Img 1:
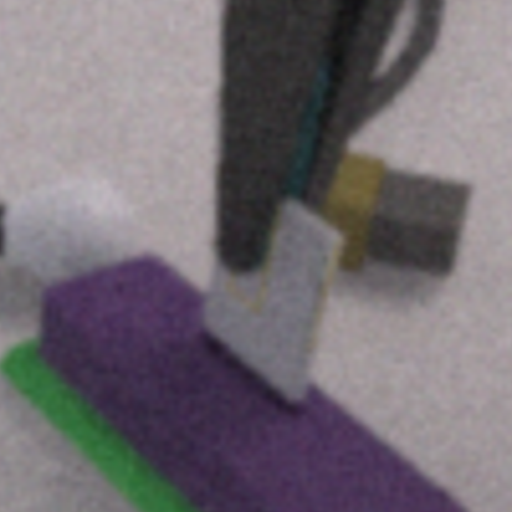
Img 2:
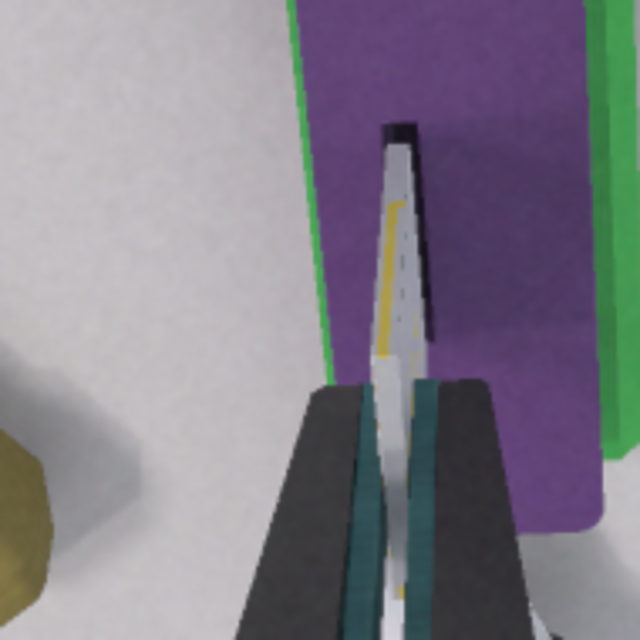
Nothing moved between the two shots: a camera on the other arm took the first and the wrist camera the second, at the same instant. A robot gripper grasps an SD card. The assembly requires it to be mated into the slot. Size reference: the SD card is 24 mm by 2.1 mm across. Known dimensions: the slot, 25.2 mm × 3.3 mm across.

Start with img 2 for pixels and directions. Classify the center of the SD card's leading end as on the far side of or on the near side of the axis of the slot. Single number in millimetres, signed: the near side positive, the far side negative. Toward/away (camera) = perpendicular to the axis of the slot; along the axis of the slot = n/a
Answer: 0.2

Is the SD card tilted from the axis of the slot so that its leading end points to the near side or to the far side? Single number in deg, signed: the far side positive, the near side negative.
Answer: 1
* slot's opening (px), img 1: (247, 372)
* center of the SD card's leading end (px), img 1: (251, 360)
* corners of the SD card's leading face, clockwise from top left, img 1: (201, 323), (210, 320), (303, 398), (293, 402)
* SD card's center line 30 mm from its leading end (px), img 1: (283, 210)
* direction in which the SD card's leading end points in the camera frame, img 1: [-0.11, 0.80, 0.59]
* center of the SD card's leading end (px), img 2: (407, 252)
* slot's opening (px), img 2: (409, 237)
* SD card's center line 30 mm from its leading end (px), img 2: (396, 465)
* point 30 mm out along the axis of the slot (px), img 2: (399, 446)
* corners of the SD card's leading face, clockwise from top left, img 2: (387, 143), (409, 142), (426, 355), (405, 356)
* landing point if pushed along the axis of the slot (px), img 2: (408, 235)
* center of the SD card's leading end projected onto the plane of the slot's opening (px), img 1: (248, 373)
